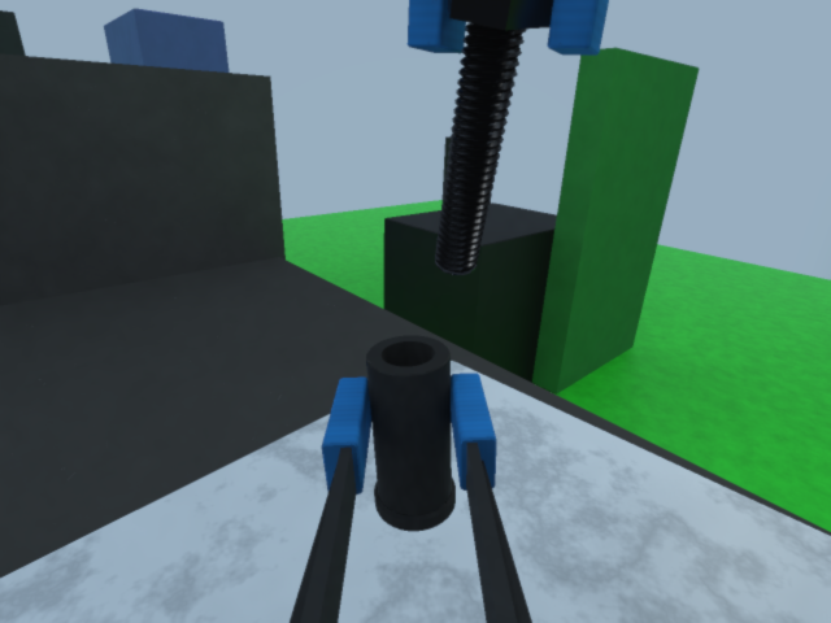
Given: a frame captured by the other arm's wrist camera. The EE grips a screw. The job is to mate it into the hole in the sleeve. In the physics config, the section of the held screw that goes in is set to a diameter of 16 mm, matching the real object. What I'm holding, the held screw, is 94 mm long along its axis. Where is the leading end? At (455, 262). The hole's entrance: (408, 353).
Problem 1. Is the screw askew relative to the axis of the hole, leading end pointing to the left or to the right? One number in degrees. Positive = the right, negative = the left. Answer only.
-7

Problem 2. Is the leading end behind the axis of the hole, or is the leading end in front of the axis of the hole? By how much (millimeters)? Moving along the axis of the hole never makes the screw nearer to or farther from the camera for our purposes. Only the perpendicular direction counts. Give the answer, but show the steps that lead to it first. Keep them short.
Leading end at (455, 262), hole at (408, 353)
Gap along the axis ≈ 20.6 mm
Pushed straight in, it lands at (455, 314)
Its miss has a component of 37.5 px away from the viewer
Scale that way ≈ 1.21 px/mm
Offset = 37.5 / 1.21 = 31.0 mm
Final answer: Behind, 31.0 mm

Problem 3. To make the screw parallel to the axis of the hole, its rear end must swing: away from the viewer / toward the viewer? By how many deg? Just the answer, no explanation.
Away, 20°

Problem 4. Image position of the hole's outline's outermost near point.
(406, 366)

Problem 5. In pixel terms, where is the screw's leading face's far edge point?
(455, 251)

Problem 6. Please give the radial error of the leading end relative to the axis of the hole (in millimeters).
35.3 mm
